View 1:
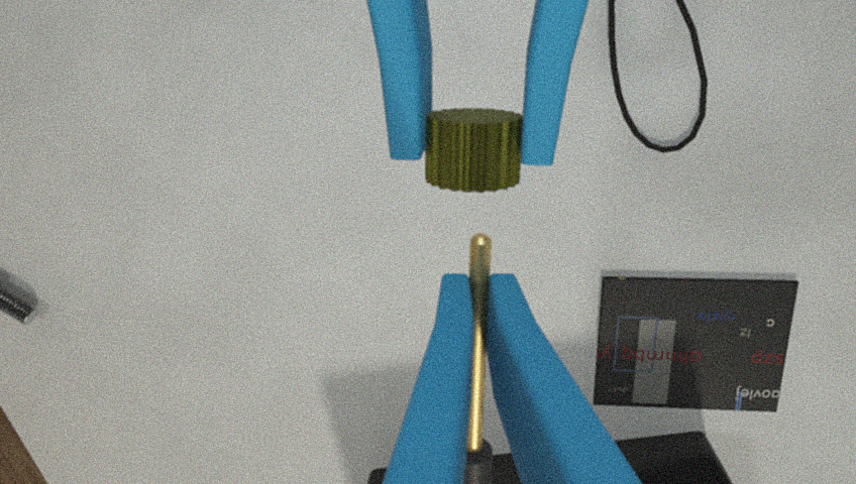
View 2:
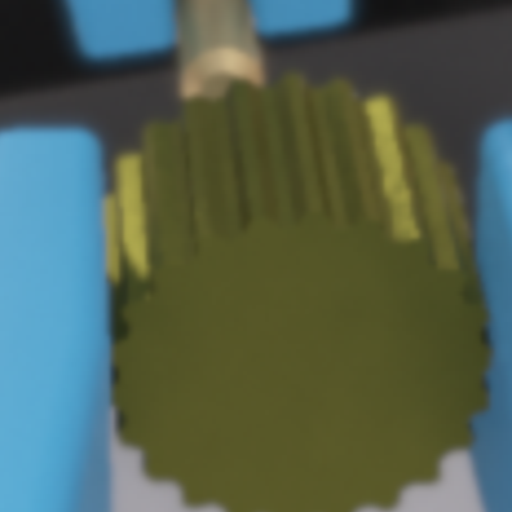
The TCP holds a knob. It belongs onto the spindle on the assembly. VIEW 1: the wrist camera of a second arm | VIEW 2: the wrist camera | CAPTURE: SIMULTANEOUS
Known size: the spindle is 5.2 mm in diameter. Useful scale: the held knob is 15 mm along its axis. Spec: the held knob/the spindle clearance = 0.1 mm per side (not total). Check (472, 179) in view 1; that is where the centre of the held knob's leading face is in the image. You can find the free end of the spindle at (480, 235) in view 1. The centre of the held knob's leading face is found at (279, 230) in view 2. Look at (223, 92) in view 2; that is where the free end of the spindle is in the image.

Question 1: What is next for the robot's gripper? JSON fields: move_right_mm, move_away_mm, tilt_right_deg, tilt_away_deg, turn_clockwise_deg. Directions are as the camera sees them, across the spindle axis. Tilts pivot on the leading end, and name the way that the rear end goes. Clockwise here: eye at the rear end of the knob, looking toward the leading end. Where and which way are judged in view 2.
{"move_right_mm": -2.2, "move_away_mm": -3.3, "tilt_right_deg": 0, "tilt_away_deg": -4, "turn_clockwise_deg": 0}
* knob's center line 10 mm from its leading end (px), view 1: (473, 137)
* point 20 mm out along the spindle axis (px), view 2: (244, 246)
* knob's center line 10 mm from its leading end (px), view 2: (293, 326)
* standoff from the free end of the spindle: 13 mm
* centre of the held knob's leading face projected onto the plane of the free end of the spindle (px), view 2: (264, 133)
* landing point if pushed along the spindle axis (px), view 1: (470, 229)
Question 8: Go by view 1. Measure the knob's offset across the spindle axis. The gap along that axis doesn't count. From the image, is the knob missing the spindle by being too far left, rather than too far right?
Yes
